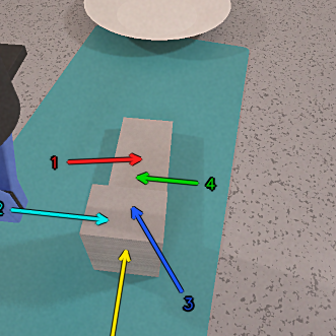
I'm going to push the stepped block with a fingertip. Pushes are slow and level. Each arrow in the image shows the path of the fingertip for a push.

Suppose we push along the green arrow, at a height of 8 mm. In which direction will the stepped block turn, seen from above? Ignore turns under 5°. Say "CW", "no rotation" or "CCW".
CCW
